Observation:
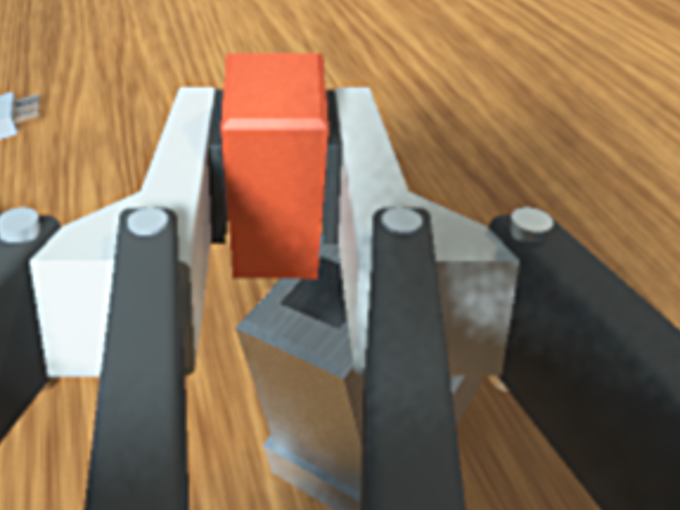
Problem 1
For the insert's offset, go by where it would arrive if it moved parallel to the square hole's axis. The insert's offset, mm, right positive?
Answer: -7.9 mm
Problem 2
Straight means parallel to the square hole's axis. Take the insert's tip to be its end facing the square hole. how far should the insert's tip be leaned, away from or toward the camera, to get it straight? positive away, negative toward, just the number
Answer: -20°
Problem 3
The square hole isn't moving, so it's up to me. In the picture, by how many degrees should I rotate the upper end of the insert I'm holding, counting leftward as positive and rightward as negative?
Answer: 9°
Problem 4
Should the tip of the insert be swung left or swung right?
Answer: It should be swung right.
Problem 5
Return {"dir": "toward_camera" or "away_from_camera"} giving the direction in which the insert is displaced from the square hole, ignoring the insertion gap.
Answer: {"dir": "toward_camera"}
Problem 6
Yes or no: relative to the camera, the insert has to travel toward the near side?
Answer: No
